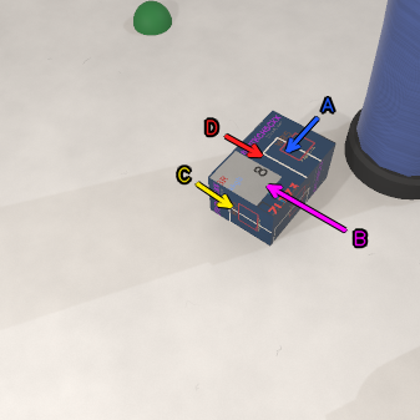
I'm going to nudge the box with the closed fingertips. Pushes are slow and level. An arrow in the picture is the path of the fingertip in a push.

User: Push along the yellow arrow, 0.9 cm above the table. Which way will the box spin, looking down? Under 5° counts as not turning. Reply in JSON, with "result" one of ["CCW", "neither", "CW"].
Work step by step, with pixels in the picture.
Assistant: The push goes from [197, 184] to [230, 205].
In the picture, it goes mostly right.
The center of mass is at [271, 177]. Projected to the push's height, it's at [270, 186].
The push's line passes below the center of mass.
Pushing right, below the center of mass, turns it counterclockwise.
Answer: {"result": "CCW"}
